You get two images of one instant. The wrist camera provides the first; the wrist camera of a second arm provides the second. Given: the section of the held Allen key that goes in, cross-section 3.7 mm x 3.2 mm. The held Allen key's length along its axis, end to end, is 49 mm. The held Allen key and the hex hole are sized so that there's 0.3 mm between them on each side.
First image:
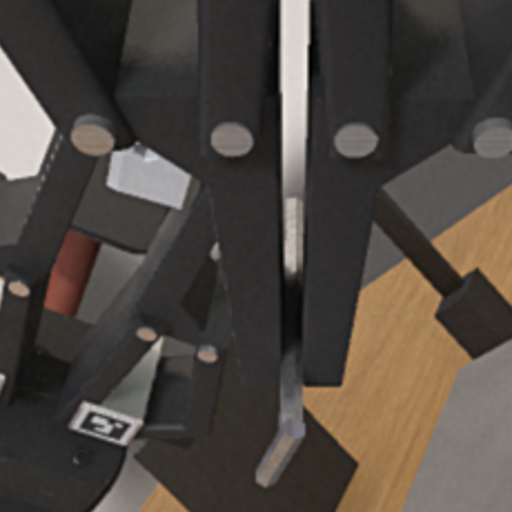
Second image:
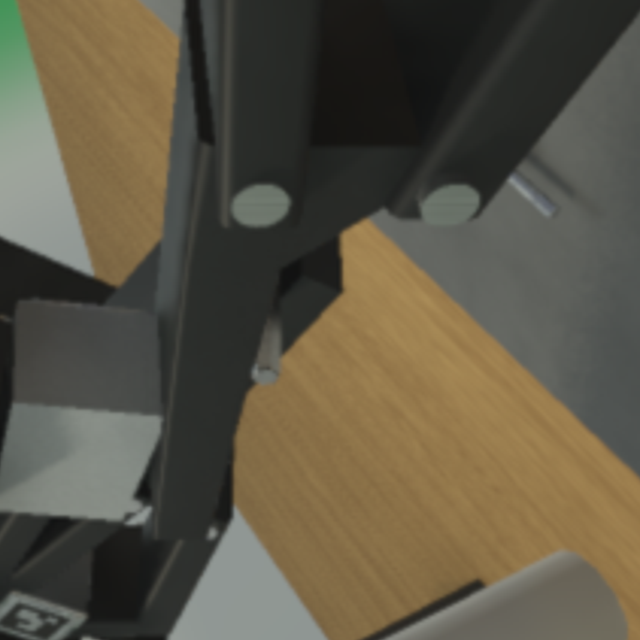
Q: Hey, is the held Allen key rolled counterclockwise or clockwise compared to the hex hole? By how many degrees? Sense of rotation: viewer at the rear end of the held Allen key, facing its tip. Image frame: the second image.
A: Hard to tell from this view: probably between 28 deg clockwise and 10 deg counterclockwise. I'd look again from closer, or from another side.
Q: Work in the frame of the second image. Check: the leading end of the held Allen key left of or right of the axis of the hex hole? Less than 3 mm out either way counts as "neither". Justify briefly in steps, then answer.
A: Tip at (266, 377), hex hole at (51, 364)
Gap along the axis ≈ 0.9 mm
Pushed straight in, it lands at (266, 383)
Its miss has a component of 214.5 px right
Scale that way ≈ 7.76 px/mm
Offset = 214.5 / 7.76 = 27.6 mm
=> Right
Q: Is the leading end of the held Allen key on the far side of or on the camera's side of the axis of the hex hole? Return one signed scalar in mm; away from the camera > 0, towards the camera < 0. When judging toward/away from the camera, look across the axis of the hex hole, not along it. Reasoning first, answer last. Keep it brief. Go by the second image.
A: Tip at (266, 377), hex hole at (51, 364)
Gap along the axis ≈ 0.9 mm
Pushed straight in, it lands at (266, 383)
Its miss has a component of 25.5 px away from the camera
Scale that way ≈ 4.27 px/mm
Offset = 25.5 / 4.27 = 6.0 mm
=> 6.0
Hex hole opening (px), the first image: (145, 152)
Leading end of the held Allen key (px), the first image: (293, 203)
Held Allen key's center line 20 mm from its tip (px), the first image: (292, 289)
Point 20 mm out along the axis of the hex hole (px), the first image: (118, 241)
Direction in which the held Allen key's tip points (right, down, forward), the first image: [0.01, -0.82, 0.58]
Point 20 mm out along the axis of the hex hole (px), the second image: (54, 243)
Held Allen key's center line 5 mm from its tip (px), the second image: (266, 348)
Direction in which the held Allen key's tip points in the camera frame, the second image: [-0.11, 0.79, -0.60]
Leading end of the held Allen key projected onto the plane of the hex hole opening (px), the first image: (293, 199)
